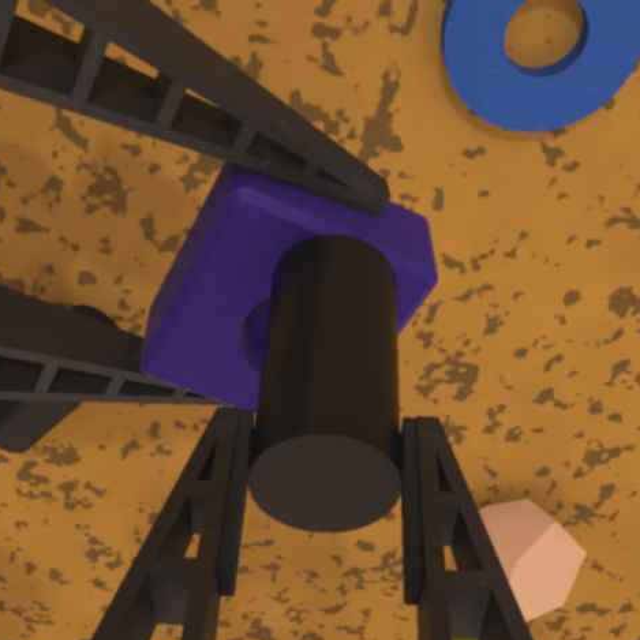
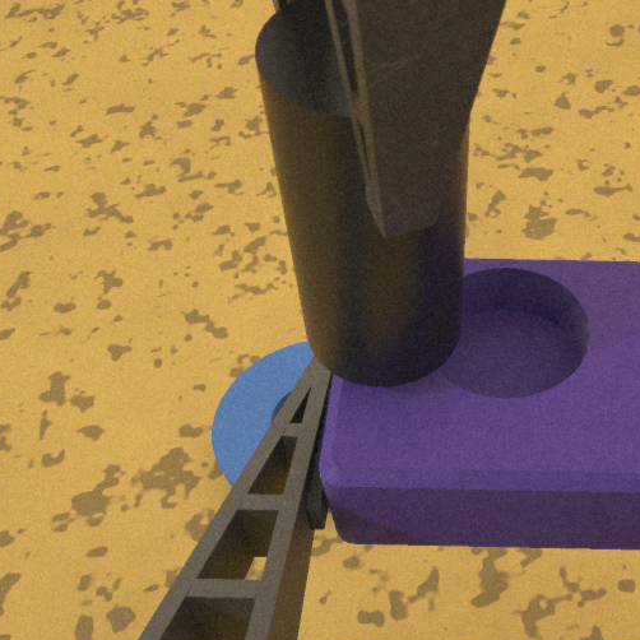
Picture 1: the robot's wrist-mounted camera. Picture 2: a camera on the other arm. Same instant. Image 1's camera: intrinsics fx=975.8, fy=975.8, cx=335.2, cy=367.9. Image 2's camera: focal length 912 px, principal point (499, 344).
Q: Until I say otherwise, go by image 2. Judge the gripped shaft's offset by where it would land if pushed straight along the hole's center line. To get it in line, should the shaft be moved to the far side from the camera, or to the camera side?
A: To the far side from the camera, 1 mm.
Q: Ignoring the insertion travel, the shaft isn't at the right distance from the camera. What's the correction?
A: Move it farther from the camera.
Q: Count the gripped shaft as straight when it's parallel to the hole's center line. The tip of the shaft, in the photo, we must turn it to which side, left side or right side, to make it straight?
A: right
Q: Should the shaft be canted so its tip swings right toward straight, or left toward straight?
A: Right
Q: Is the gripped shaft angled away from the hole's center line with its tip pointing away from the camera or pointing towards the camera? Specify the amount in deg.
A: away, 2°
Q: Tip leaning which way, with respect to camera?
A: Away from the camera.
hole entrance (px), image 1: (305, 340)
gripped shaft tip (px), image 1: (334, 284)
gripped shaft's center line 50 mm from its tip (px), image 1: (324, 479)
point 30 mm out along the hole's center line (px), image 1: (305, 441)
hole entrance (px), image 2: (506, 329)
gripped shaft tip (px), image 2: (384, 322)
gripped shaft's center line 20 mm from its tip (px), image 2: (378, 236)
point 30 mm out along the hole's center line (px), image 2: (509, 193)
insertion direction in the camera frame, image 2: [-0.01, 0.62, 0.78]
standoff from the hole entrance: 5 mm
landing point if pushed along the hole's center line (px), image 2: (387, 342)
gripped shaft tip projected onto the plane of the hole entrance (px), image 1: (333, 269)
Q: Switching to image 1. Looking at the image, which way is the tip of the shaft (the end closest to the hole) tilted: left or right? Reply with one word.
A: right
